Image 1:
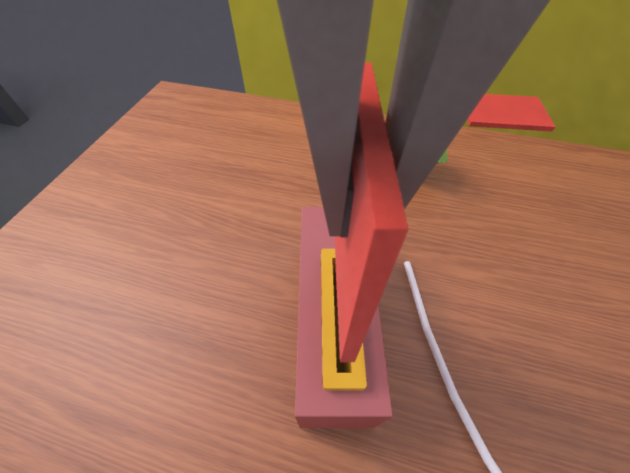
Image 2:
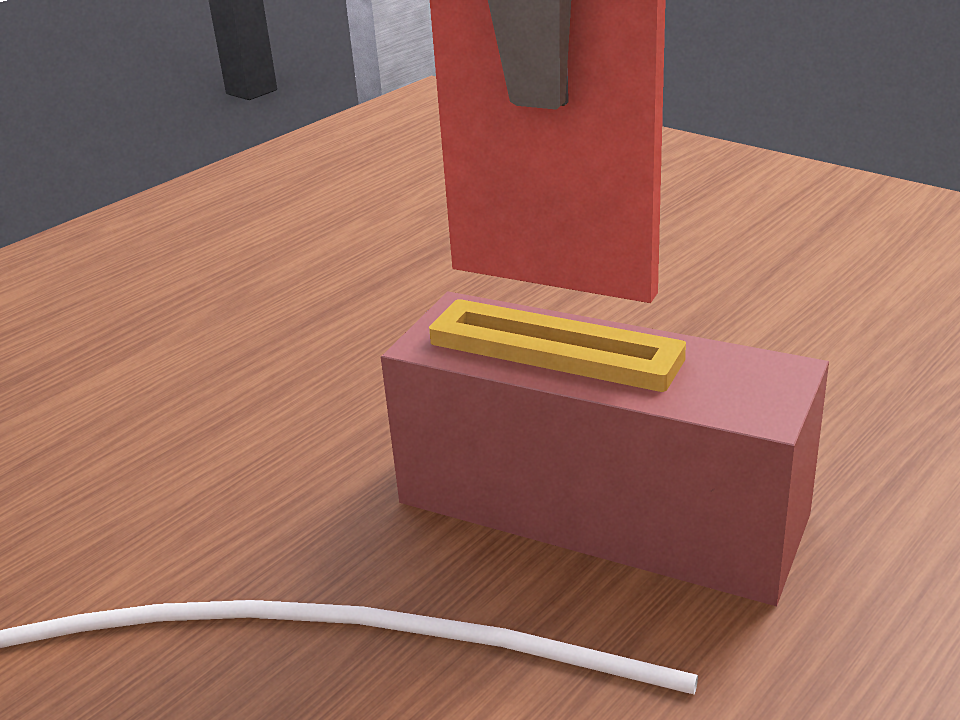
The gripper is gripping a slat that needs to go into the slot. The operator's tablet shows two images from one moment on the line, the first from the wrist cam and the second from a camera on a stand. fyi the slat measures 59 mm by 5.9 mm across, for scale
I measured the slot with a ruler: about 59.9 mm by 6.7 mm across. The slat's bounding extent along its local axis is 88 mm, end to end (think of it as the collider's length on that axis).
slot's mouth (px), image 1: (340, 308)
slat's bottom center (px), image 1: (343, 294)
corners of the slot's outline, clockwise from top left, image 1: (332, 257), (344, 257), (351, 373), (336, 373)
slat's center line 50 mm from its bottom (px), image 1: (355, 227)
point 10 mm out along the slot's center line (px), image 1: (342, 300)
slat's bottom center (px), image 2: (551, 281)
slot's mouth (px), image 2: (554, 334)
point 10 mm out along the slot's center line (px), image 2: (553, 303)
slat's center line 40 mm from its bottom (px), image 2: (547, 143)
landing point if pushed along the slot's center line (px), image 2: (553, 334)
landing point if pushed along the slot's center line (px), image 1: (340, 309)
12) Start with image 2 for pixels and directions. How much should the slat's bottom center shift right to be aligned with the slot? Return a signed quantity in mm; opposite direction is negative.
0
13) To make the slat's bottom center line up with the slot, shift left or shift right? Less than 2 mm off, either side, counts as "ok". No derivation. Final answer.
ok
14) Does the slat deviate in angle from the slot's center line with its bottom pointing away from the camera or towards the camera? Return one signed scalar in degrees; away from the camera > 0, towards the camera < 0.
0.1
